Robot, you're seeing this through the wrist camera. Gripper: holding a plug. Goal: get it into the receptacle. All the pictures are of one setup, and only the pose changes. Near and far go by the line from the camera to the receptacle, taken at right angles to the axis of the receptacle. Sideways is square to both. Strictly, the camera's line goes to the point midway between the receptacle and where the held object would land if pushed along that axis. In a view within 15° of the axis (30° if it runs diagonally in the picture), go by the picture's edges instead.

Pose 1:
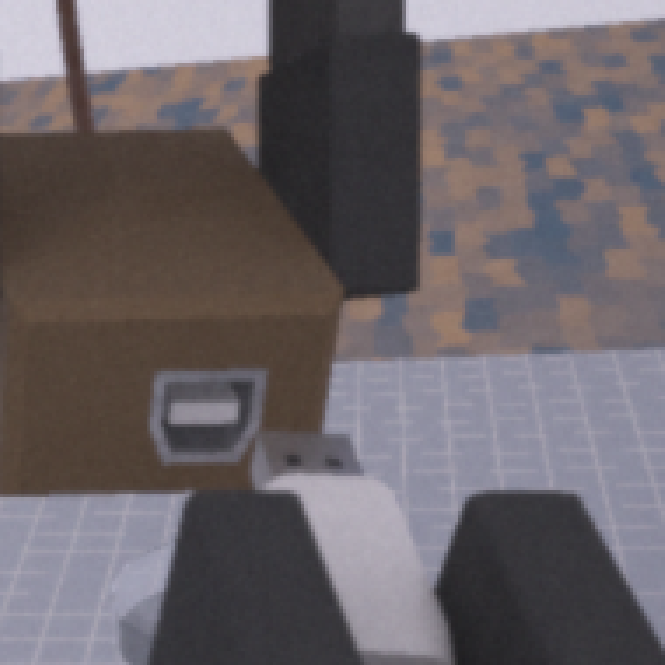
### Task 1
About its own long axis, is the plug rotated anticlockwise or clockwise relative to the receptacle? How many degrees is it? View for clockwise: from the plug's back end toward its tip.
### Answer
clockwise, 2.1°
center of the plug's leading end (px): [296, 466]
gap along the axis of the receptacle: 0.0081 m

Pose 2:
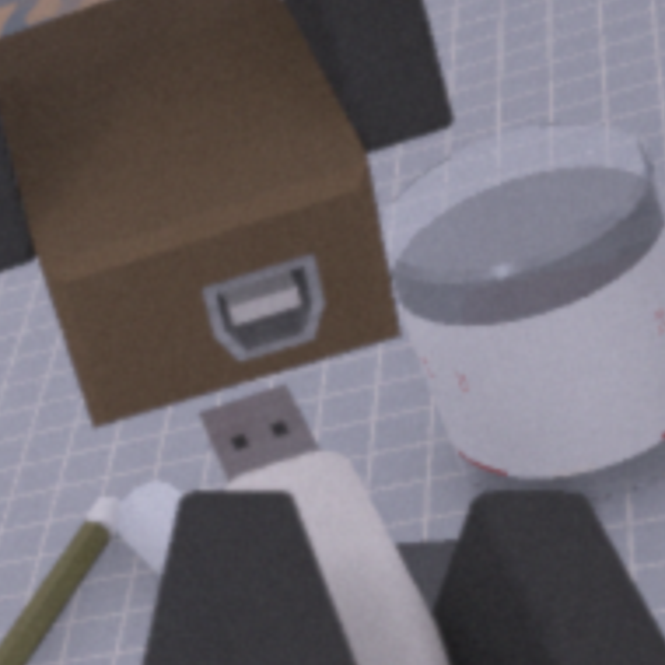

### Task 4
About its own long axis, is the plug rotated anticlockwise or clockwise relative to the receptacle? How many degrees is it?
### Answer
clockwise, 0.4°
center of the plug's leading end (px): [248, 426]
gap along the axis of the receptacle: 0.0153 m
